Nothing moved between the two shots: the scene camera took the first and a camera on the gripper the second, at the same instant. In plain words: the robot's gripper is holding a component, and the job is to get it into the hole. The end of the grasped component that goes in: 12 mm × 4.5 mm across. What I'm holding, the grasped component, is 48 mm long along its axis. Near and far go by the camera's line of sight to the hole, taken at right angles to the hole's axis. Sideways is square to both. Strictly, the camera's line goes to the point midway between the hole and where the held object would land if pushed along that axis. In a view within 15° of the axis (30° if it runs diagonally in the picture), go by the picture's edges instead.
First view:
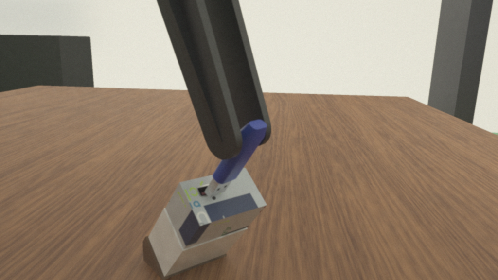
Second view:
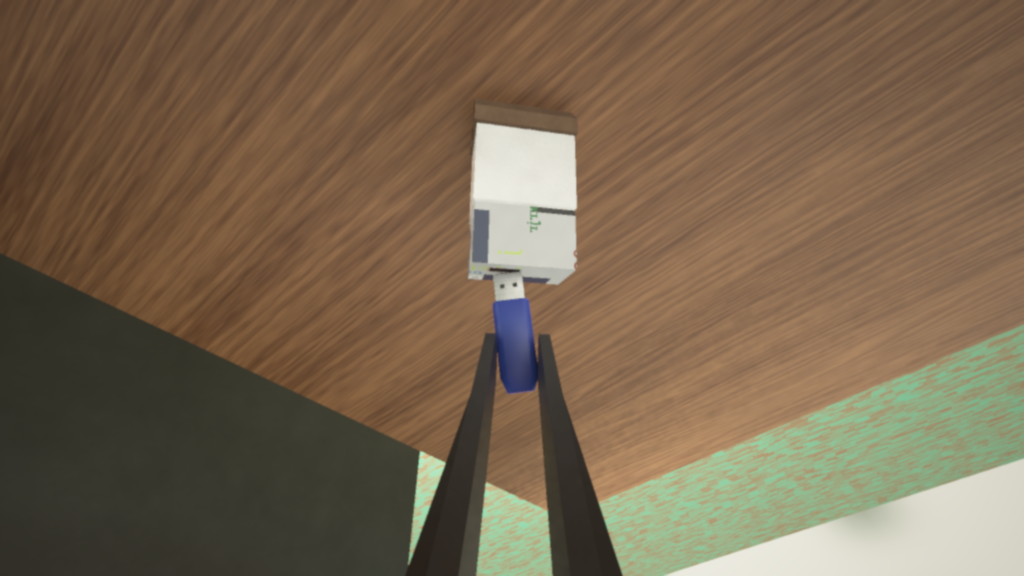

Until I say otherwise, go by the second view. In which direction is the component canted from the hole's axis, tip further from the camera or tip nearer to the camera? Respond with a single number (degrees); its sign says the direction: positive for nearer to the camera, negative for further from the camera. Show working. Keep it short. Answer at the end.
If it were straight, the component would be seen about 74° from end-on
It's seen about 70° from end-on
Its back end leans 74 - 70 = 4° nearer to the camera, so its tip points further from the camera
Answer: -4

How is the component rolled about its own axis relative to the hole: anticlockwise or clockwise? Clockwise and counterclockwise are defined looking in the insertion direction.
Anticlockwise

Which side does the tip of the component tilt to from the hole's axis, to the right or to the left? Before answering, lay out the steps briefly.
Tip at (507, 274)
30 mm back along its center line: (515, 344)
If it were straight, that would be at (505, 346)
The difference has a component of 9.8 px to the right
At about 2.5 px/mm, that's 9.8 / 2.5 = 3.9 mm
Its back end leans asin(3.9 / 30) = 7° that way, so its tip points to the left
Answer: Left

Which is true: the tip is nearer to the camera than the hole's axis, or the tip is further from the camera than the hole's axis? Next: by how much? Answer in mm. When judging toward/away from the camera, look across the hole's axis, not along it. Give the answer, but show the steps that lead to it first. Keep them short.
The second view: tip at (507, 274), hole at (504, 270)
The first view: tip at (214, 191), hole at (209, 189)
Let g be the gap along the axis, d the offset away from the second view's camera, and s the offset to the right in the second view
s ≈ 1.2 mm
In the second view it looks 1.8 mm out along the axis: 0.96 g + 0.28 d = 1.8
In the first view it looks 2.9 mm across the axis (right is positive): 0.89 d + 0.45 s = 2.9
Solving: g = 1.1 mm, d = 2.7 mm
Answer: 2.7 mm further

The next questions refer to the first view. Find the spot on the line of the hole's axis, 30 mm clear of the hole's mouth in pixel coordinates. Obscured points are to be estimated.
(231, 155)

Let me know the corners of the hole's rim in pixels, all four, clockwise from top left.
(197, 188), (217, 183), (221, 191), (201, 196)

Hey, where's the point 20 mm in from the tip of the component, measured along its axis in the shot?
(231, 166)

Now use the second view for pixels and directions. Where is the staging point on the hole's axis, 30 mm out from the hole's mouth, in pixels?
(502, 342)

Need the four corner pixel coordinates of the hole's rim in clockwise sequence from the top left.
(490, 267), (520, 269), (518, 272), (488, 271)

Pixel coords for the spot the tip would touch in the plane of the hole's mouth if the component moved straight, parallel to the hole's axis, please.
(507, 272)

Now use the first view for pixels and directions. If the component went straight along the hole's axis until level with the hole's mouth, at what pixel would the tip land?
(214, 192)
